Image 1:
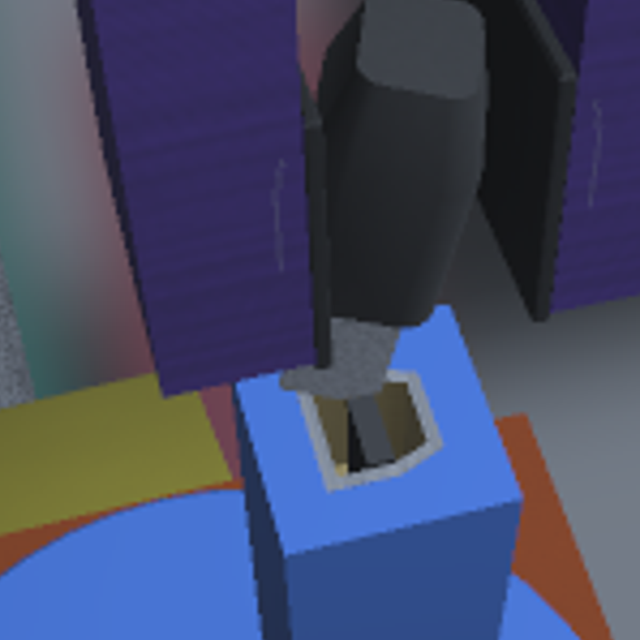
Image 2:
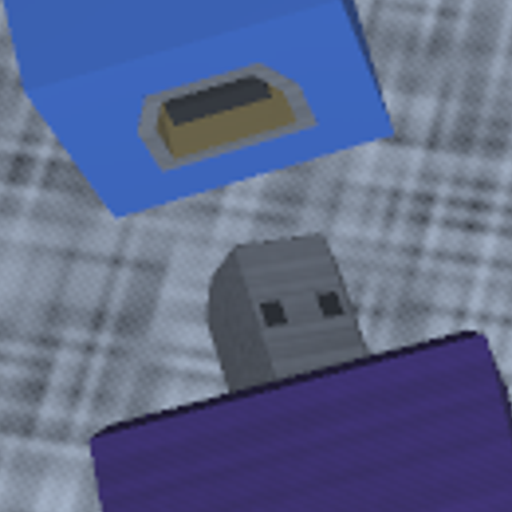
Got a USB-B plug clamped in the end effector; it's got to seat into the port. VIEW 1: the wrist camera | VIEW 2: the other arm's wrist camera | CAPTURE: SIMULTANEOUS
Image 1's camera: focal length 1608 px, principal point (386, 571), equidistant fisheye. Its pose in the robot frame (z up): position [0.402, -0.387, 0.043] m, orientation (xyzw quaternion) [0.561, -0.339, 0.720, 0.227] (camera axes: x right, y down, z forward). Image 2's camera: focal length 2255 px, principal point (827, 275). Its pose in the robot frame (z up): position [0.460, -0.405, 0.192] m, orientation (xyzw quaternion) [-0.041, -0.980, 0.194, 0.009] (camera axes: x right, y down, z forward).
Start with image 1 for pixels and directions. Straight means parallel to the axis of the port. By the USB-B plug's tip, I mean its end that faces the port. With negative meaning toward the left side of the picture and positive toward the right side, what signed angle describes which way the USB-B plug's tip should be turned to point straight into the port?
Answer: +10°
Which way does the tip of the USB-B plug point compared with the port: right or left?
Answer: Left
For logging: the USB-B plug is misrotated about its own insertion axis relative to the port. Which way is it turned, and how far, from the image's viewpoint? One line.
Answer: clockwise 21 degrees
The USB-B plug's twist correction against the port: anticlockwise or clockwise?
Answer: The twist correction is anticlockwise.
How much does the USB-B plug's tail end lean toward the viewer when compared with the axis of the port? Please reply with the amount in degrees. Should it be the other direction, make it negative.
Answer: +1
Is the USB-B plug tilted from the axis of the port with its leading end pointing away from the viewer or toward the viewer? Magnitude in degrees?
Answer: 1° away
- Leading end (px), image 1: (334, 354)
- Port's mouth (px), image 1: (370, 422)
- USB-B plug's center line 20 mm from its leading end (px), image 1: (383, 175)
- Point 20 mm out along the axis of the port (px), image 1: (372, 260)
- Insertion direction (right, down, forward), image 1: [-0.01, 0.47, 0.88]
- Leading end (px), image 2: (271, 272)
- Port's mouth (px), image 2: (222, 114)
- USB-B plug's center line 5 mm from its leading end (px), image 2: (292, 334)
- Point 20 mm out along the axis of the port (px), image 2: (297, 393)
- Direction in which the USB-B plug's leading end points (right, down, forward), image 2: [-0.38, -0.78, 0.49]
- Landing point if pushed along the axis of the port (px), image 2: (234, 133)
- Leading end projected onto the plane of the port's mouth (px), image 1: (336, 432)
